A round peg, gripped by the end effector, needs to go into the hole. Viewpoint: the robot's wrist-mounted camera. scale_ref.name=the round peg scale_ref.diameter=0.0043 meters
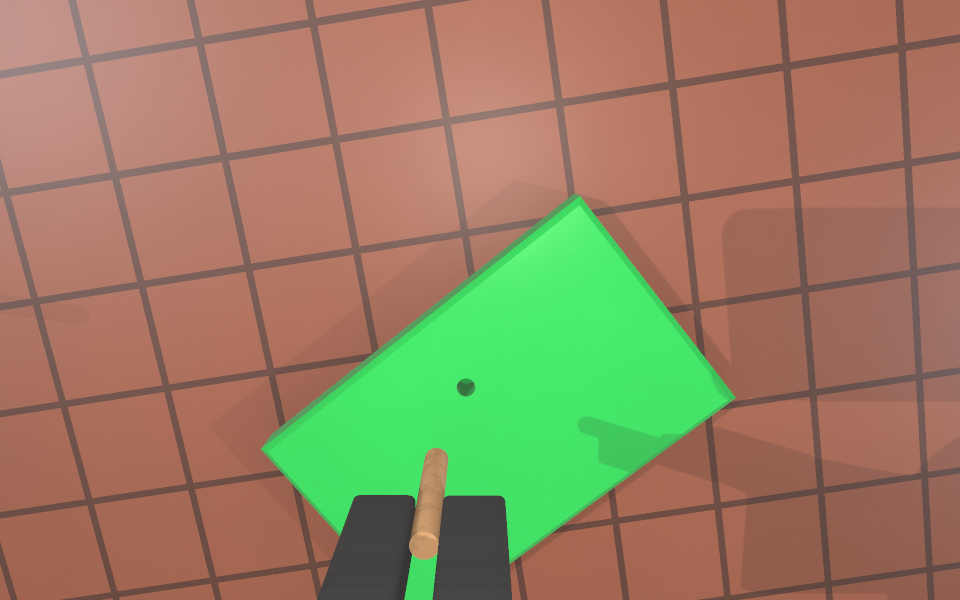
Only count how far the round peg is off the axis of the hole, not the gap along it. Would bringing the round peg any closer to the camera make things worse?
Yes
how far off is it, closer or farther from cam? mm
closer, 0.8 mm
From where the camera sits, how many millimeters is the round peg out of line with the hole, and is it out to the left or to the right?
4.8 mm, to the left
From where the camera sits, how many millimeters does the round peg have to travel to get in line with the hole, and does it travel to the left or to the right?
4.8 mm, to the right
